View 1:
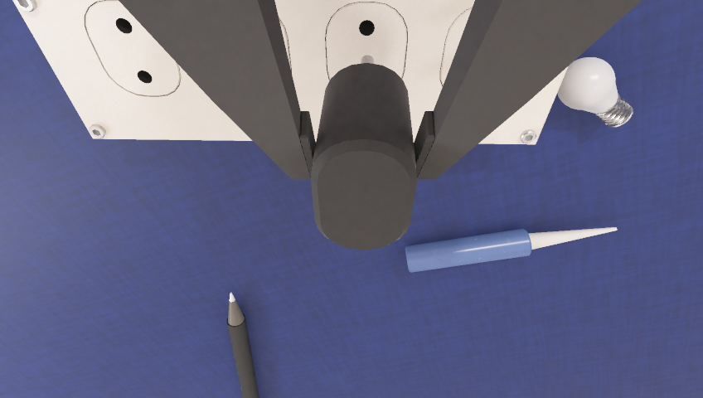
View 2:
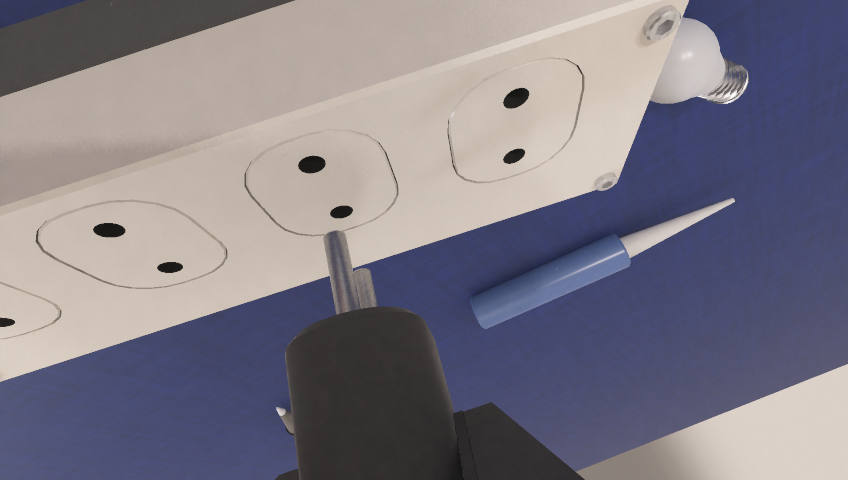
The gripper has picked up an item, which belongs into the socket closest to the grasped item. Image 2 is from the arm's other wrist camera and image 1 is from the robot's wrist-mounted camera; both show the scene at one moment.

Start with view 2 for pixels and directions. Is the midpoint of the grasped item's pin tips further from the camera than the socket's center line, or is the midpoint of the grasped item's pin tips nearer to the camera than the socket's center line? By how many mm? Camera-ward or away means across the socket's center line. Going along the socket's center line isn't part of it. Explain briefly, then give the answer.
View 2: tip at (348, 254), socket at (328, 190)
View 1: tip at (366, 87), socket at (366, 54)
Let g be the gap along the axis, d the offset away from view 2's camera, and s the offset to the right in view 2
s ≈ 1.2 mm
In view 2 it looks 13.9 mm out along the axis: 0.81 g + 0.59 d = 13.9
In view 1 it looks 10.4 mm out along the axis: 0.43 g + 0.88 d + 0.21 s = 10.4
Solving: g = 13.6 mm, d = 4.9 mm
So: 4.9 mm further
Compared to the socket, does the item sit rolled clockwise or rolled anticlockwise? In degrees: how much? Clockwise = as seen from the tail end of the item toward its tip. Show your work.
Across its tip, its midline runs from (339, 257) to (358, 251)
Matched to the socket, that would run from (339, 257) to (358, 251)
So it's rolled about 0°
So: 0°
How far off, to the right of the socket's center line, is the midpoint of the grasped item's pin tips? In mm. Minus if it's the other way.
1.2
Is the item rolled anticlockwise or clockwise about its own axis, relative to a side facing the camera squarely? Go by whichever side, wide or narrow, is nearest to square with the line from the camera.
Anticlockwise
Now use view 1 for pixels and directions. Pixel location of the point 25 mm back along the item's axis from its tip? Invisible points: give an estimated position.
(365, 130)
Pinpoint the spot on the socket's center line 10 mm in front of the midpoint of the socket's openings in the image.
(366, 68)
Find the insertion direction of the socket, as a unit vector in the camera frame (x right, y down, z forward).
[0.02, -0.71, 0.70]
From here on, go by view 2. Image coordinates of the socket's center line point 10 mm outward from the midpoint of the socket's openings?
(336, 229)
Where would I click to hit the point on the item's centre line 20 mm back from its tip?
(366, 346)
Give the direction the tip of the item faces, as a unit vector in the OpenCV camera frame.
[-0.25, -0.86, 0.46]
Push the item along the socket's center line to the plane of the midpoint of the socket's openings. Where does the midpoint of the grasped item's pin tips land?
(336, 202)
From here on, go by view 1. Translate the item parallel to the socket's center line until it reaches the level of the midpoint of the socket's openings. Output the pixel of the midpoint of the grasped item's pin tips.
(366, 68)
